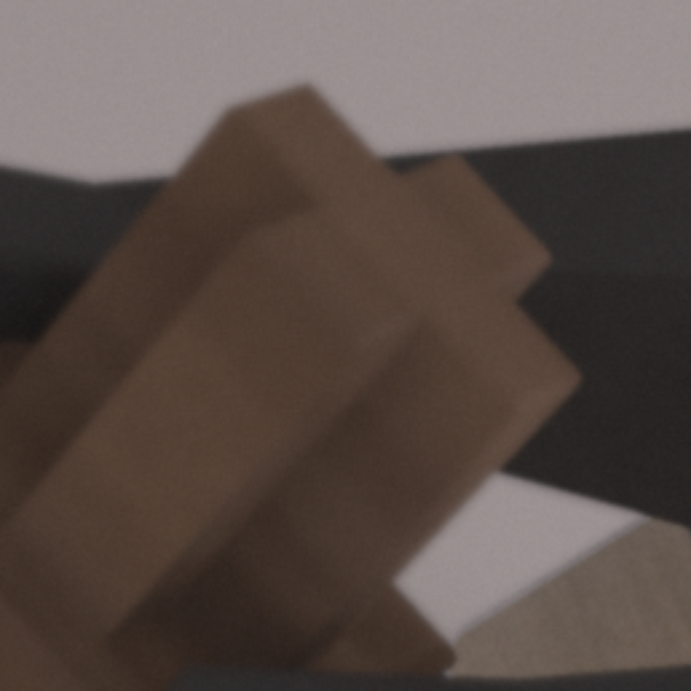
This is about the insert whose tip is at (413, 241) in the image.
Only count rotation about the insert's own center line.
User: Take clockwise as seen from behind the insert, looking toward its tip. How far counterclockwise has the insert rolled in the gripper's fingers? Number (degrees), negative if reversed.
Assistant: -25
